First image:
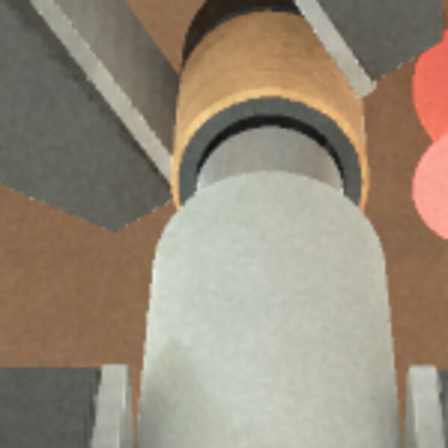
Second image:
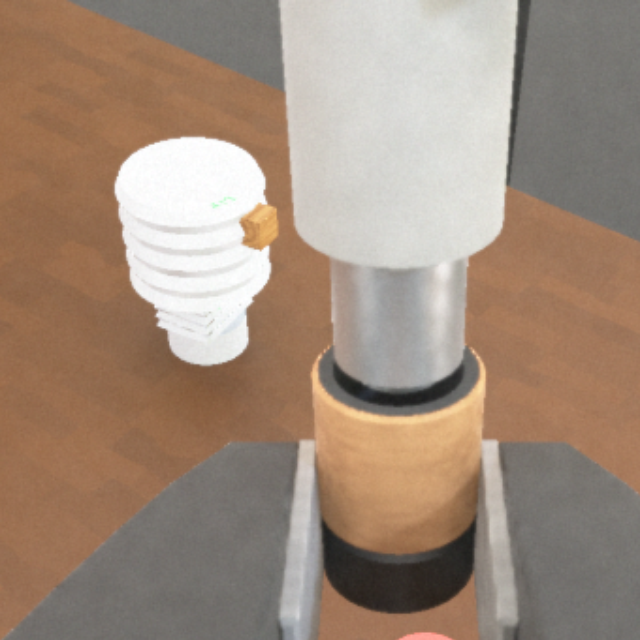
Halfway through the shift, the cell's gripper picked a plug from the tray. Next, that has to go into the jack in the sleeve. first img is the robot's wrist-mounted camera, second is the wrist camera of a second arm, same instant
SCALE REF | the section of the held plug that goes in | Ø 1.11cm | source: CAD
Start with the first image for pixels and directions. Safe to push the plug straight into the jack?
Yes. It's lined up and straight, so guide it straight in.
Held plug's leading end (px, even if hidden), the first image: (269, 185)
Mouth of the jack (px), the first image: (269, 184)
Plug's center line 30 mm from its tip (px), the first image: (269, 404)
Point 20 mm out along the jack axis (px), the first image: (269, 321)
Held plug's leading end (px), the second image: (398, 367)
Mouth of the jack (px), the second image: (398, 369)
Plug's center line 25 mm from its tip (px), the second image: (398, 73)
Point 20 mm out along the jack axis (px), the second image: (398, 143)
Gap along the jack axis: 0.1 mm
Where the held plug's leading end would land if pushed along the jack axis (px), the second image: (398, 369)
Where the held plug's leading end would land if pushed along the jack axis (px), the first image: (269, 184)
